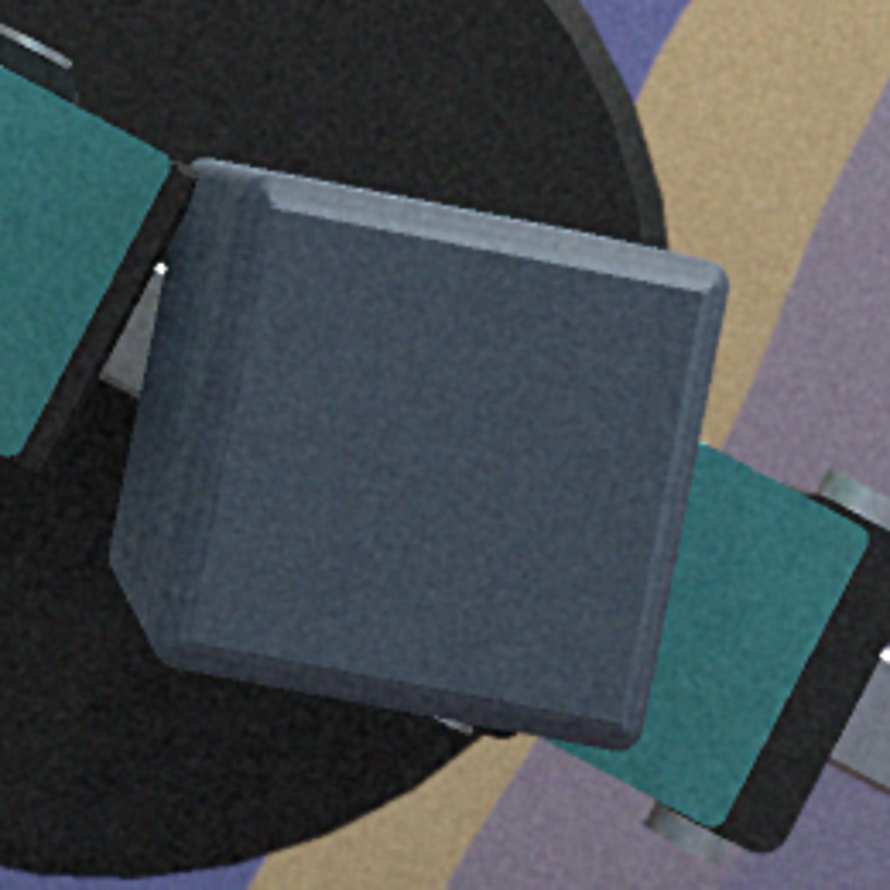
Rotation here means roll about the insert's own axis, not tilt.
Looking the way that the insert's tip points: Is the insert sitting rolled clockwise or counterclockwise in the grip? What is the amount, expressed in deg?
17° clockwise
